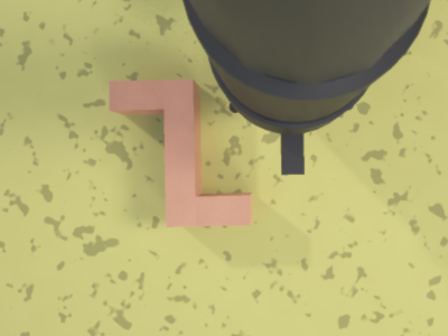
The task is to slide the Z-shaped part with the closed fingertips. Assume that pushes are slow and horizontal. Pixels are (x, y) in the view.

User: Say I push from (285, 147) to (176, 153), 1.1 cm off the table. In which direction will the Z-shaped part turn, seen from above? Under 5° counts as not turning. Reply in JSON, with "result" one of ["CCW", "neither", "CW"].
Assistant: {"result": "neither"}

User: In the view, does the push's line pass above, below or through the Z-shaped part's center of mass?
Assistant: Through it

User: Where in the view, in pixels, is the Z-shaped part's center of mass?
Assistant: (183, 153)

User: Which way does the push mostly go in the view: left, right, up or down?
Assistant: left
